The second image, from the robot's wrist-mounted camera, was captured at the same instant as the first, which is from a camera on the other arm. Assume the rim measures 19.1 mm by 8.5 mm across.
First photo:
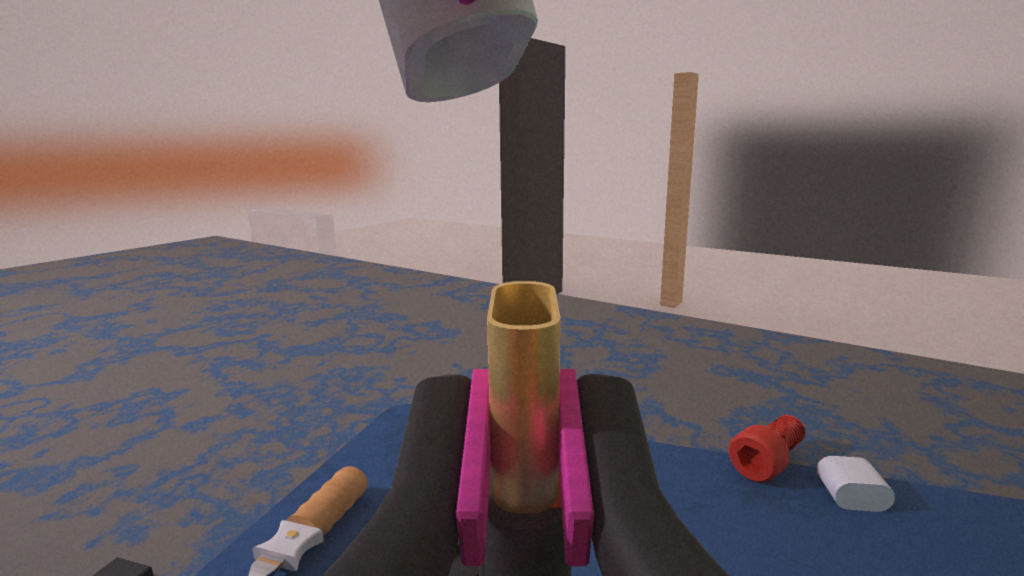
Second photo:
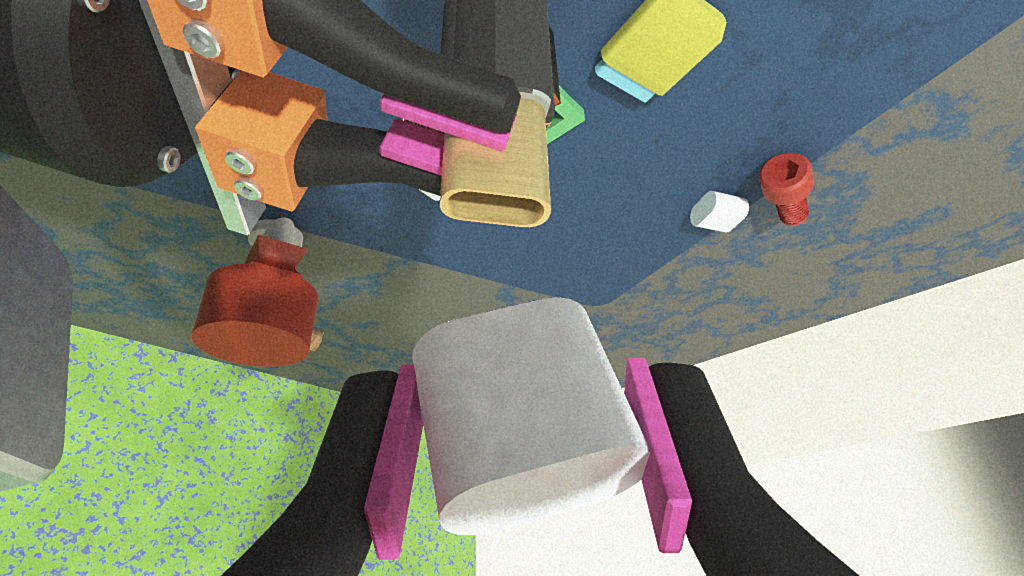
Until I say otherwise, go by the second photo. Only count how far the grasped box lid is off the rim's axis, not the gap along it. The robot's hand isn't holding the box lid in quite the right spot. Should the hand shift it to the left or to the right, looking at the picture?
It should shift it to the left.

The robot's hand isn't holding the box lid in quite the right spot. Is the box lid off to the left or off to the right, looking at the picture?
It's off to the right.

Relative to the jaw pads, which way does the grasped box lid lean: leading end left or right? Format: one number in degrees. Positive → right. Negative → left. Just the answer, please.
-14

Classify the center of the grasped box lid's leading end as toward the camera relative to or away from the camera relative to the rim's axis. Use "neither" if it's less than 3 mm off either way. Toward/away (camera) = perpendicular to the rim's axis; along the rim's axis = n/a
Toward

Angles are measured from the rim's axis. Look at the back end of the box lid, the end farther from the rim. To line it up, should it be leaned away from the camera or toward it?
Away

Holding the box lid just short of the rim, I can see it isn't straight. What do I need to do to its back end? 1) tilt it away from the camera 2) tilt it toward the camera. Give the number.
1

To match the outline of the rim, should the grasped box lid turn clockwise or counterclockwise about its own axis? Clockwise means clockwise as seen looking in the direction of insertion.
Clockwise

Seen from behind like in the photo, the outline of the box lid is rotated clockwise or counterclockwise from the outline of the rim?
counterclockwise

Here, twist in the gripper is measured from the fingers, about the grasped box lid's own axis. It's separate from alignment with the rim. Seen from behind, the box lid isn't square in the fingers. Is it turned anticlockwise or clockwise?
anticlockwise

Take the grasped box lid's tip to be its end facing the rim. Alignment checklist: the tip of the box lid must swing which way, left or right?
right

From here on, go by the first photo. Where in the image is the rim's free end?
[523, 302]

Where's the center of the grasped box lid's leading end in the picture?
[466, 65]

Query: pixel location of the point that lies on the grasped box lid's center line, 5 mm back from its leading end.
[454, 20]

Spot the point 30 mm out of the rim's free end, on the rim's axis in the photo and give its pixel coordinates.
[522, 42]

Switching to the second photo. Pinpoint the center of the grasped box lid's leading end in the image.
[501, 340]

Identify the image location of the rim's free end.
[495, 208]

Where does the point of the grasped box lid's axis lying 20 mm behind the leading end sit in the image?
[543, 475]

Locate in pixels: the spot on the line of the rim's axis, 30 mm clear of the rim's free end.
[495, 372]

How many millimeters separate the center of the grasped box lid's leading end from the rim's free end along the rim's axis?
27.7 mm

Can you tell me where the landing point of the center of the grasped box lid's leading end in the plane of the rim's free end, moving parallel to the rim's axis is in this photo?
[500, 185]

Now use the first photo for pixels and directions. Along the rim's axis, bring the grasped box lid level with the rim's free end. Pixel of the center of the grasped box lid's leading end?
[474, 303]
